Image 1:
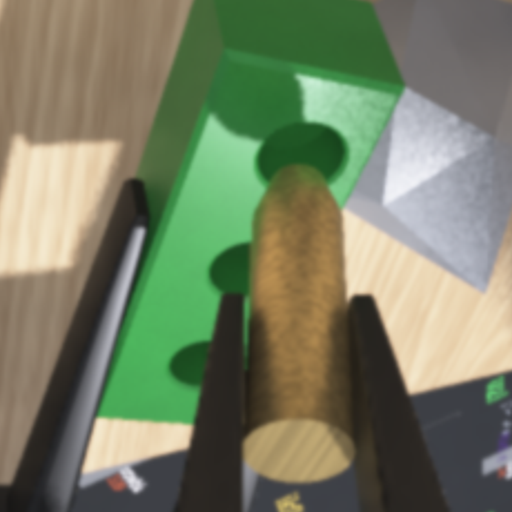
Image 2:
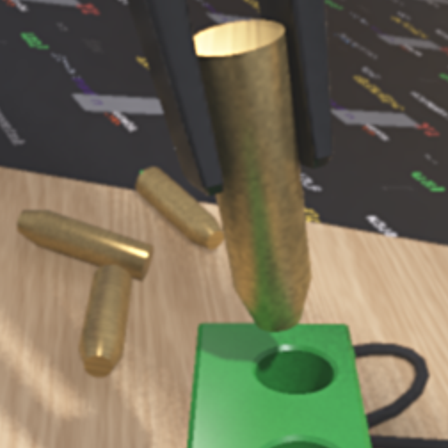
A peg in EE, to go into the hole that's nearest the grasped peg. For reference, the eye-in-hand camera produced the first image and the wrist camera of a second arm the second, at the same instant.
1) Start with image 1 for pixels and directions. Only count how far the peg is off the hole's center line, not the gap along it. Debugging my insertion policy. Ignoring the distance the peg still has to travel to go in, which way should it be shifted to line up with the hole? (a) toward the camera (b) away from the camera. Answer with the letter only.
b
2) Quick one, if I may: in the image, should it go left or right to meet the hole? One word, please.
right
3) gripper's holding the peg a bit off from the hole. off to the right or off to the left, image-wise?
to the left
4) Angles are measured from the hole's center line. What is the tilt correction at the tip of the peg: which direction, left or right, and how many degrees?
Left, 10°
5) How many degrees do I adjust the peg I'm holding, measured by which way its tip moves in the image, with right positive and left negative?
-10°
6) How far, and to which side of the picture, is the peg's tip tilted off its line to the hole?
10° to the right
